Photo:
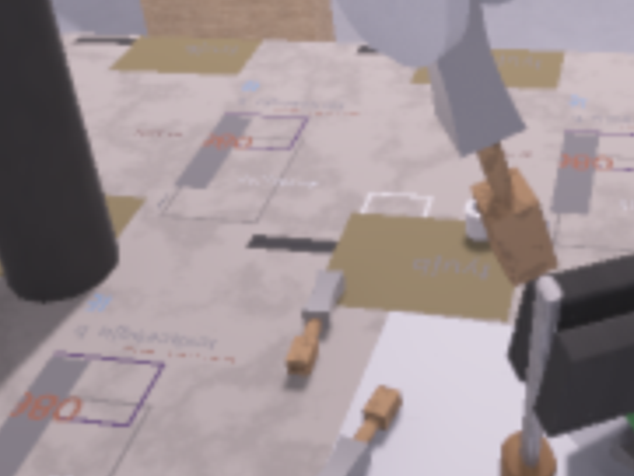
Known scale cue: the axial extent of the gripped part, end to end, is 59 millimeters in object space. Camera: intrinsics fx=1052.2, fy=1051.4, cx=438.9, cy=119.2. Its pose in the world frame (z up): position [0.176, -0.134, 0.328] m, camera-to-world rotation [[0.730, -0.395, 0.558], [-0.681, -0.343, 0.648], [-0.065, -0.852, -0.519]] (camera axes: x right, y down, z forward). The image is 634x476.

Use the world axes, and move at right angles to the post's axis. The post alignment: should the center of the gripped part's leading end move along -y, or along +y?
-y
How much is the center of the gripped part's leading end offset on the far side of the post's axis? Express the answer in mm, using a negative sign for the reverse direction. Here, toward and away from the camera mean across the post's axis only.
3
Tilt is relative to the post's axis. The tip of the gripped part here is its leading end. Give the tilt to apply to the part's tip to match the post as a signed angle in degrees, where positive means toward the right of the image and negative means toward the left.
-16.7°
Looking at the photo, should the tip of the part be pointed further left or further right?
It should be pointed further left.
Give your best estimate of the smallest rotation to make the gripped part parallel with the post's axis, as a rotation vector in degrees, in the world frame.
[16, 7, 3]
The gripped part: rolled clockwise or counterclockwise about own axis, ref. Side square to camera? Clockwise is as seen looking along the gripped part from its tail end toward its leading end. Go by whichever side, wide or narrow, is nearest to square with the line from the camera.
counterclockwise
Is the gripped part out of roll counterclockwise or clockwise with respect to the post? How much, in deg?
clockwise, 1.5 degrees
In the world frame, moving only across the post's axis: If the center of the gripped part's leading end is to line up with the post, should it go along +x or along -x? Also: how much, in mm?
+x, 1 mm
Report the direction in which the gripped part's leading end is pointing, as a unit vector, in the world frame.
[0.23, -0.07, -0.97]
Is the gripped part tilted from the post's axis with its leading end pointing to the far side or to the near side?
near side
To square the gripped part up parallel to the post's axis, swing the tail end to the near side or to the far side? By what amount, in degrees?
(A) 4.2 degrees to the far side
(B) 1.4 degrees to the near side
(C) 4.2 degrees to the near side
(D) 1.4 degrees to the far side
C
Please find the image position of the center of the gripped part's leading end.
(525, 259)
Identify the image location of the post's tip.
(549, 288)
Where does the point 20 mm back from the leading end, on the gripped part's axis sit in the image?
(496, 172)
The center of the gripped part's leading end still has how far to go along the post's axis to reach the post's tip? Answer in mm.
3 mm
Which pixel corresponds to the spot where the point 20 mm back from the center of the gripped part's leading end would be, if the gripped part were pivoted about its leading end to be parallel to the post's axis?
(532, 179)
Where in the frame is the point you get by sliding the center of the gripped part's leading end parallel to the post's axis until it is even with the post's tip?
(524, 271)
